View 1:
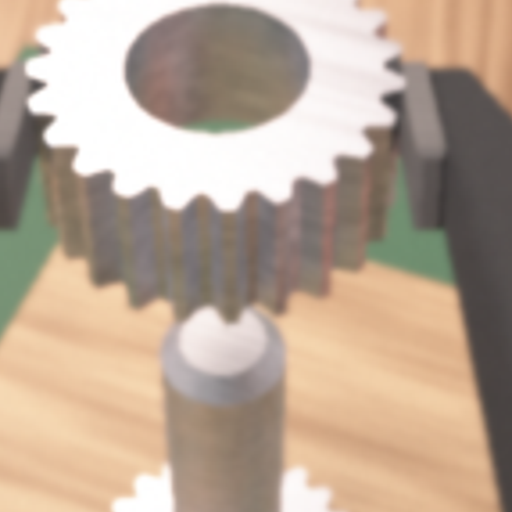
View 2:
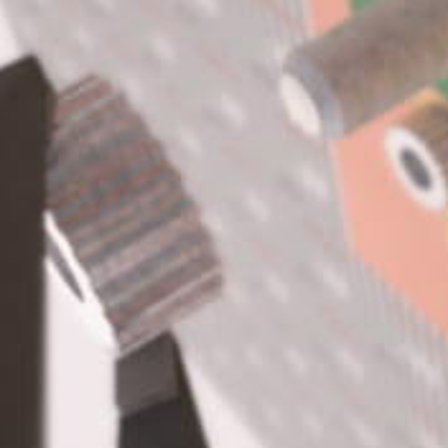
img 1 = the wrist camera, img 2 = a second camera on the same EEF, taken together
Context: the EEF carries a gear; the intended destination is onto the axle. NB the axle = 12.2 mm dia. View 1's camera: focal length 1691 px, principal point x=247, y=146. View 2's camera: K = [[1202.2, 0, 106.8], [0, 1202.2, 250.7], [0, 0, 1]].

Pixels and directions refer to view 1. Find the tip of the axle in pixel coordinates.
x=223, y=339

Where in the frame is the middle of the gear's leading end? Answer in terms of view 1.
x=220, y=184

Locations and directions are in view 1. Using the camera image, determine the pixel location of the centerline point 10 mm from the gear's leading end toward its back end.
x=217, y=103

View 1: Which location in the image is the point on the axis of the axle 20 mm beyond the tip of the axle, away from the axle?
x=220, y=199

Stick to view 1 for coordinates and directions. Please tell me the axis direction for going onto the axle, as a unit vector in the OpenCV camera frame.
[0.00, 0.68, 0.73]

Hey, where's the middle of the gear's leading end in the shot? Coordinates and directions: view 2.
x=153, y=185

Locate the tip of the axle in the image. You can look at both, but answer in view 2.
x=299, y=104

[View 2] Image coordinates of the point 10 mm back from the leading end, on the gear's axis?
x=80, y=228

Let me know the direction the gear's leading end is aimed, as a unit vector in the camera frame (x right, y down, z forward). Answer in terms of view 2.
[0.85, -0.51, 0.15]

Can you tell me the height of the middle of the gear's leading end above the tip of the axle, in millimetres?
20.1 mm

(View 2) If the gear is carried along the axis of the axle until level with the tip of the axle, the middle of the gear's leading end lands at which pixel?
x=293, y=103

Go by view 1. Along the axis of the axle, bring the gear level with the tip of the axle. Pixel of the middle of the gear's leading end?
x=222, y=325

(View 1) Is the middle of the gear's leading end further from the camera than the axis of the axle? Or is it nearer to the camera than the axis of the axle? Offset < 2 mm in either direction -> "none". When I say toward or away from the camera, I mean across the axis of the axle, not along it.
none

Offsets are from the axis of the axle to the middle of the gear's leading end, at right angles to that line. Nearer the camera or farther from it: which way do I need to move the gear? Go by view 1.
Nearer the camera.

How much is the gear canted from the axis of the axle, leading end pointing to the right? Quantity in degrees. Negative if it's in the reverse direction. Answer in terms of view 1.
0

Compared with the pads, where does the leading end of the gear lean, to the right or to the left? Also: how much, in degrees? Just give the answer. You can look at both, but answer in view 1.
0 degrees
